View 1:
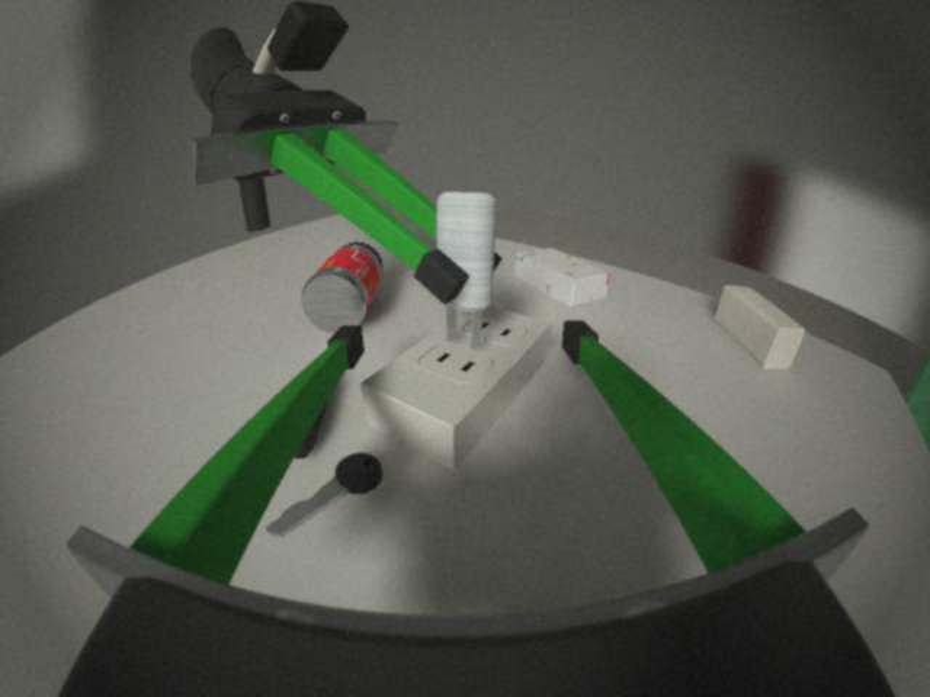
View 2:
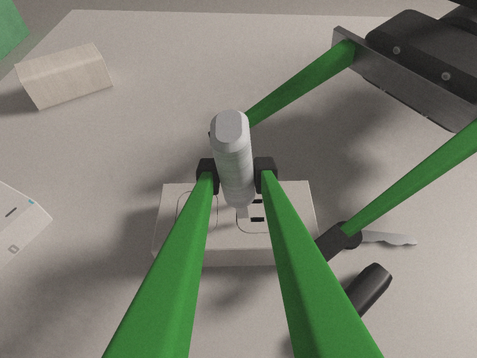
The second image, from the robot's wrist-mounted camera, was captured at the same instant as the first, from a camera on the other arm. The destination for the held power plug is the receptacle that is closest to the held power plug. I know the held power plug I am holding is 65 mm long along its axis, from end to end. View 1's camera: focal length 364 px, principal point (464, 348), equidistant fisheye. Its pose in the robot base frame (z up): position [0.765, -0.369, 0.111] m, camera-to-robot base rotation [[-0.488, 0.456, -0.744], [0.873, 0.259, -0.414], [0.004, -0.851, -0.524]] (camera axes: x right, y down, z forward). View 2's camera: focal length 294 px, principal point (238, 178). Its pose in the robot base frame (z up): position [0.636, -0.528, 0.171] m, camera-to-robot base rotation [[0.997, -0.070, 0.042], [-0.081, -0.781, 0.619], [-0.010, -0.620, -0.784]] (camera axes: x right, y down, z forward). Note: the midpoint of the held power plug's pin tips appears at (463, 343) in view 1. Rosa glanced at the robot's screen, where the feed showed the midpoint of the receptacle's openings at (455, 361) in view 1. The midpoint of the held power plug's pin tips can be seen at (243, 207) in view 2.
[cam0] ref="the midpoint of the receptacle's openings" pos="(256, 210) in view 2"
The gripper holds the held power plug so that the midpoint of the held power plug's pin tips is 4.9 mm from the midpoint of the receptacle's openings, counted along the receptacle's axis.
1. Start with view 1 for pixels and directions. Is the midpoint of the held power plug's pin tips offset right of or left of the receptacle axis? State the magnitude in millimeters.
3.5 mm right
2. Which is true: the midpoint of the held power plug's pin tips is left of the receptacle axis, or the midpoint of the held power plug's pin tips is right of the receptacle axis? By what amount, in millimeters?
3.5 mm right
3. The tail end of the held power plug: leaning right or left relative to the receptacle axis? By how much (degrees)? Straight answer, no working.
1° right
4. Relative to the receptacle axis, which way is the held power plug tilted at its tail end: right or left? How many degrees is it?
1° right
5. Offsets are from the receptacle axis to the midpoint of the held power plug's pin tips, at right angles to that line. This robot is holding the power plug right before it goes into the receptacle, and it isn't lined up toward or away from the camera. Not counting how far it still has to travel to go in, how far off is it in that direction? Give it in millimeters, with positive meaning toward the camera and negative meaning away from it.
-7.5 mm
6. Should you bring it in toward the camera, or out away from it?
In toward the camera
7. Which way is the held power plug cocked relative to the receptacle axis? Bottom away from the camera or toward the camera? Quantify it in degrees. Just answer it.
6° toward
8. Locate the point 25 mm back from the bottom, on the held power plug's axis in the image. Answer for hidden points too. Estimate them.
(464, 288)
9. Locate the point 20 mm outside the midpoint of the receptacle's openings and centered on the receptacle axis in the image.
(455, 320)
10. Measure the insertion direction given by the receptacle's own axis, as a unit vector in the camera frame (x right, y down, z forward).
[0.00, 0.85, 0.52]
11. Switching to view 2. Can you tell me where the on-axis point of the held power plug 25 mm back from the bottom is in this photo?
(238, 182)
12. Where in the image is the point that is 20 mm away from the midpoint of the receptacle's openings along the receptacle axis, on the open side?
(258, 190)
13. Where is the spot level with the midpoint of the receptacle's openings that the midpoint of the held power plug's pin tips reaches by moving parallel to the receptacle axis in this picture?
(242, 212)
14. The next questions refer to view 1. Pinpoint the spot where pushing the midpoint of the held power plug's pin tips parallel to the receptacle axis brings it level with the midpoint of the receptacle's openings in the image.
(463, 352)
